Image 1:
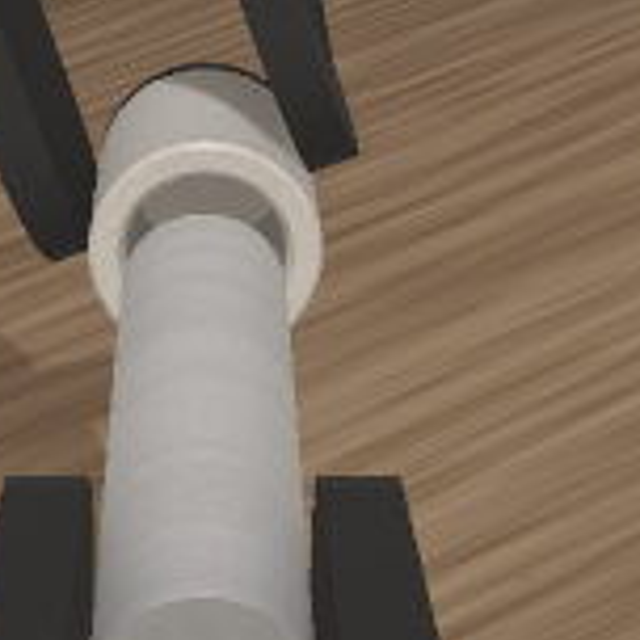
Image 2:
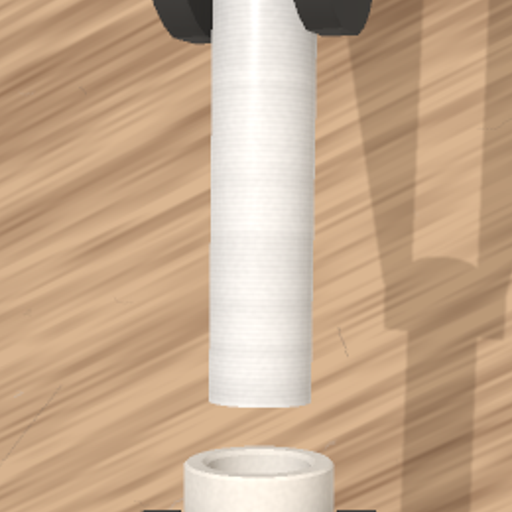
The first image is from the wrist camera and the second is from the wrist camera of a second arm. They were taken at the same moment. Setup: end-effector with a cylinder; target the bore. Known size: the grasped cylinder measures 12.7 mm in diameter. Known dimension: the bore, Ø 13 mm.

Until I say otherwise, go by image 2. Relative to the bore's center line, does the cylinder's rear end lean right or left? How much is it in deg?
right, 1°
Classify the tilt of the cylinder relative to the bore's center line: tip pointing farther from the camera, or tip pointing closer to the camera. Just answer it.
closer
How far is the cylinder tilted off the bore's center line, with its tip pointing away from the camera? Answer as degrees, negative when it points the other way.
-2
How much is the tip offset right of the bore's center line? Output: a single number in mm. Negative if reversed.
0.1
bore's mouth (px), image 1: (205, 255)
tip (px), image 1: (203, 290)
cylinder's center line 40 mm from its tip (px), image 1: (202, 557)
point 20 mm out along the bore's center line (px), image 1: (205, 353)
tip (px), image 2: (259, 401)
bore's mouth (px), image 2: (258, 460)
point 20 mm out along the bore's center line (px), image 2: (258, 300)
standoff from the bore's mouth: 7.5 mm
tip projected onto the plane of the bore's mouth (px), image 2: (259, 460)
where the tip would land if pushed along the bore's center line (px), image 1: (203, 256)
